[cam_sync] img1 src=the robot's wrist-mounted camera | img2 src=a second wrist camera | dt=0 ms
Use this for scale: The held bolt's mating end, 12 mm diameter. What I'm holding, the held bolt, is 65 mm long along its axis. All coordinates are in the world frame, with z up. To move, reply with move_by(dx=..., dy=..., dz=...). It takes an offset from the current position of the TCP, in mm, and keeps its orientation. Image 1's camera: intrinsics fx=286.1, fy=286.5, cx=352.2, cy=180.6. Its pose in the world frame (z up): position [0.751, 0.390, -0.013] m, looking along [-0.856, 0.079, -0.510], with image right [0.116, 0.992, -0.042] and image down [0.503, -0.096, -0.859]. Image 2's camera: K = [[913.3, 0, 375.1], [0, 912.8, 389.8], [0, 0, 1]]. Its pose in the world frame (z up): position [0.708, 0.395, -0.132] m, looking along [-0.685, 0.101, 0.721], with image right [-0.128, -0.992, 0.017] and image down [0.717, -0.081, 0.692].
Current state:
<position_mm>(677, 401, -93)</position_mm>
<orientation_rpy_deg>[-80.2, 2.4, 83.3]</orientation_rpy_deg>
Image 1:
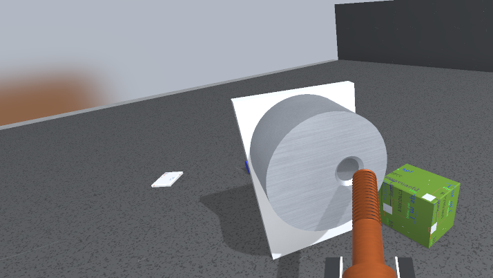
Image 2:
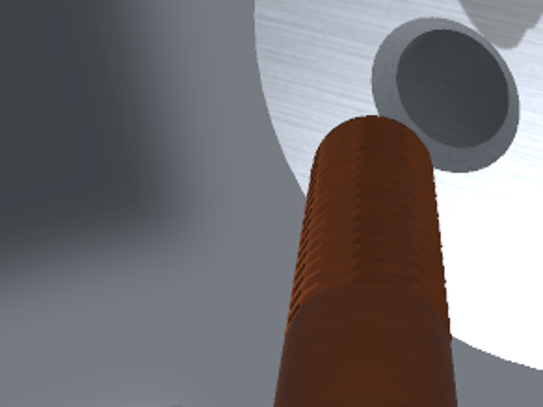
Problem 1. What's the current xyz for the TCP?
(677, 401, -93)

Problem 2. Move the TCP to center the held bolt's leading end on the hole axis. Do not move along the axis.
move_by(dx=1, dy=-1, dz=-2)
